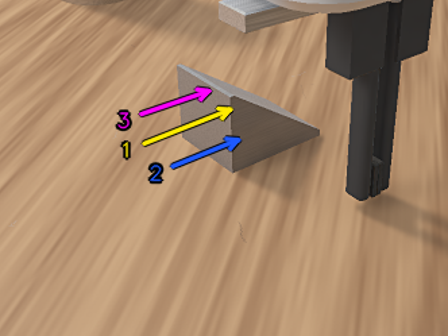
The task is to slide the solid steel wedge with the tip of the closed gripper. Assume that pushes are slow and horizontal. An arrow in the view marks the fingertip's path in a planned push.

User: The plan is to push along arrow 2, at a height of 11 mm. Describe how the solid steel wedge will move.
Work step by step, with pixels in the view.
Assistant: The push goes from [172, 166] to [238, 139].
In the view, it goes mostly right.
The center of mass is at [238, 117].
The push's line passes below the center of mass.
Pushing right, below the center of mass, turns it counterclockwise.
Answer: It slides, and turns counterclockwise by about 20° (seen from above).
